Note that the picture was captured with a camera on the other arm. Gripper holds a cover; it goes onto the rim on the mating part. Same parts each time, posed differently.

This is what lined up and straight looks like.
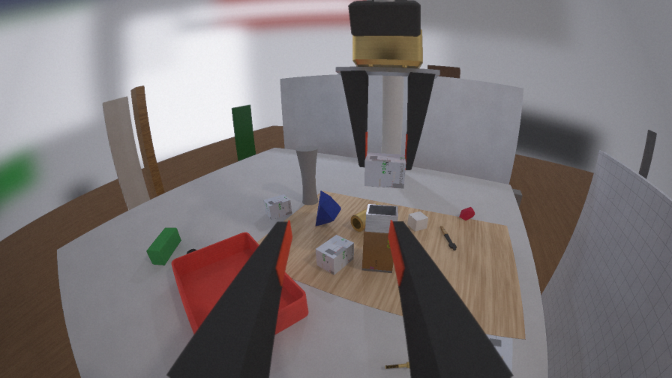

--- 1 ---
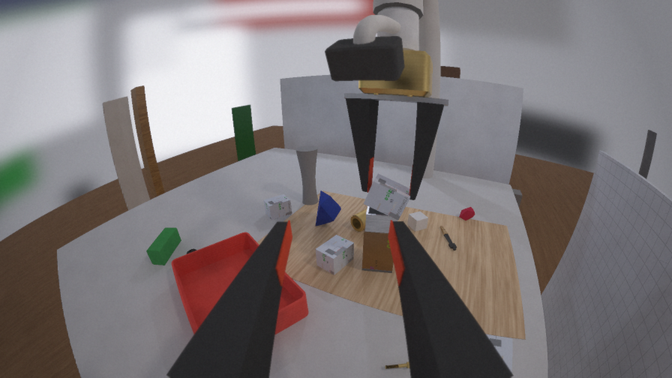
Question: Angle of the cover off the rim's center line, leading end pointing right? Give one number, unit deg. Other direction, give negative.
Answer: -20.1
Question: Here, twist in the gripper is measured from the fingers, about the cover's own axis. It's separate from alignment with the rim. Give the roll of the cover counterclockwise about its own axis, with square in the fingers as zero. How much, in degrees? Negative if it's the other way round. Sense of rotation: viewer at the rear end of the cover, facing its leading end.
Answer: 7.0
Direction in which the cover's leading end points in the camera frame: [-0.32, 0.85, 0.42]

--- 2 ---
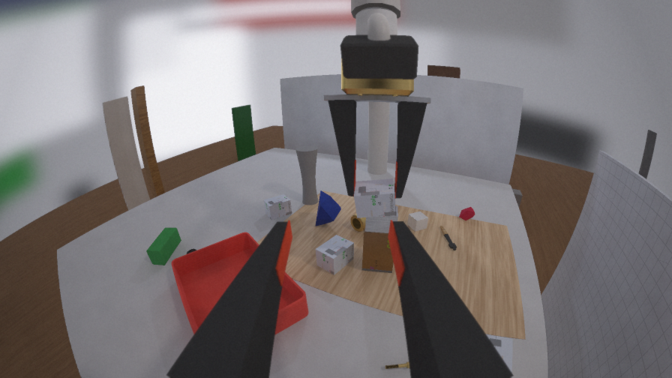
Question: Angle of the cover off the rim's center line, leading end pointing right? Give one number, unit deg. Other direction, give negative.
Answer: 7.2
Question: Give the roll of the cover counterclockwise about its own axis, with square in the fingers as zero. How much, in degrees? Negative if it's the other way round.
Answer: 0.5
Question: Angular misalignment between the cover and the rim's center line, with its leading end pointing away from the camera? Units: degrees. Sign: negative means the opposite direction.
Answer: 7.8
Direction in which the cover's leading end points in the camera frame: [0.17, 0.85, 0.50]

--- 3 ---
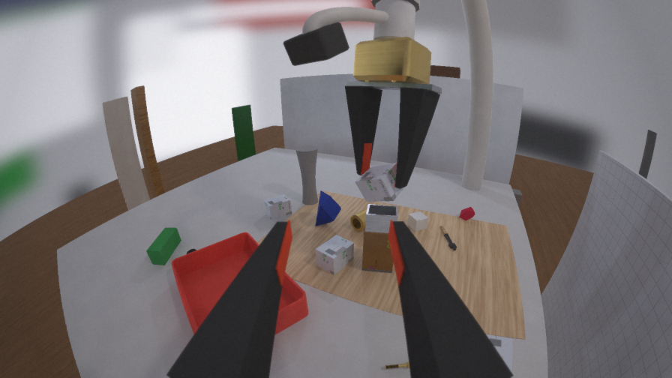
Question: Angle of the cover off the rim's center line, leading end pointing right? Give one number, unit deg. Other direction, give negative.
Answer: 28.8
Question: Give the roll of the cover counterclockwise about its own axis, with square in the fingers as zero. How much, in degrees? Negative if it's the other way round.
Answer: 3.8
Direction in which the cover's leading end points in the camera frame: [0.50, 0.81, 0.31]

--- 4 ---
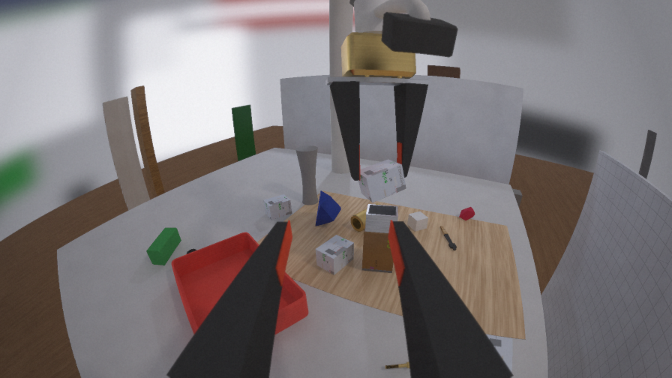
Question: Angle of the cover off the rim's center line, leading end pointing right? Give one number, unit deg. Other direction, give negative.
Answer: 14.5
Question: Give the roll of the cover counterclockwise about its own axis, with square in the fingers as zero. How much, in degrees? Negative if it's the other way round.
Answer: 9.4
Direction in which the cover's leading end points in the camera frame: [0.27, 0.89, 0.36]

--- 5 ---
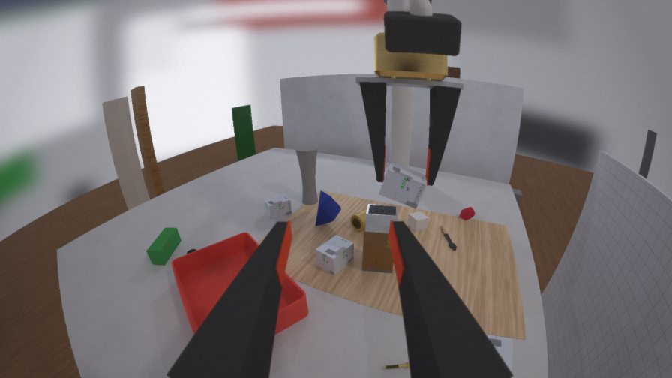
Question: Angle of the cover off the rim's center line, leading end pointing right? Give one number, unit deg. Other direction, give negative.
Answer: -15.8
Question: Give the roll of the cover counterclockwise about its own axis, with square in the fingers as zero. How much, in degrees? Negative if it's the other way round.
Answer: -7.1
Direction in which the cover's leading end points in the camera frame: [-0.25, 0.86, 0.45]

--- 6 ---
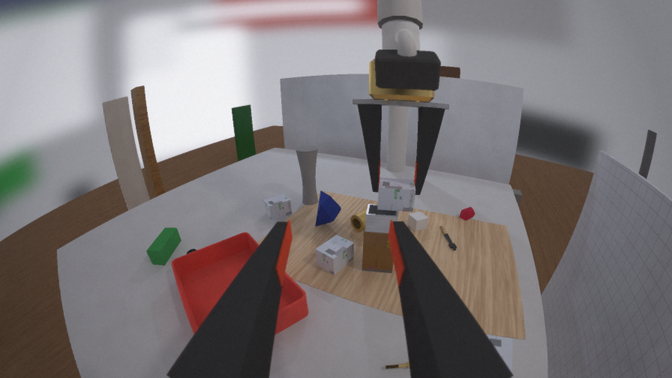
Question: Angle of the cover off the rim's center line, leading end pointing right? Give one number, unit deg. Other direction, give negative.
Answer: 0.0
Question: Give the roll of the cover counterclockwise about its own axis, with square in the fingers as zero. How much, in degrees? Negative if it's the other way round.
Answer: 0.0
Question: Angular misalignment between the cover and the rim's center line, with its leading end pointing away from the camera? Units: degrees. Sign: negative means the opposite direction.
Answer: 0.0
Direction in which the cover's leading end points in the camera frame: [0.02, 0.91, 0.41]

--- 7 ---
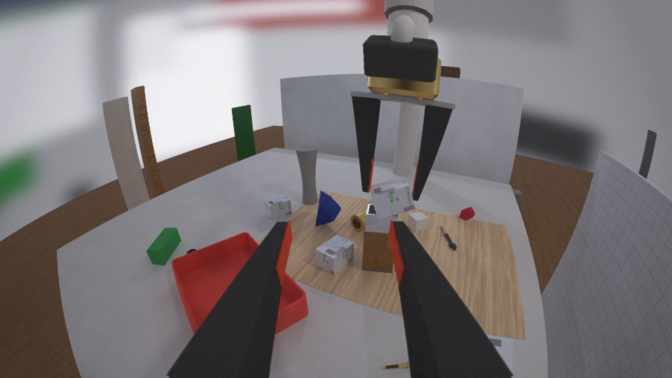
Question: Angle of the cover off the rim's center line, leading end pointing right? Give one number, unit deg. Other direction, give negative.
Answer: 18.0
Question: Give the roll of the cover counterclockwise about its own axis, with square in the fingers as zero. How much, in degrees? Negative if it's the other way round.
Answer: 13.9
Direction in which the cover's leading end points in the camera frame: [0.32, 0.89, 0.33]
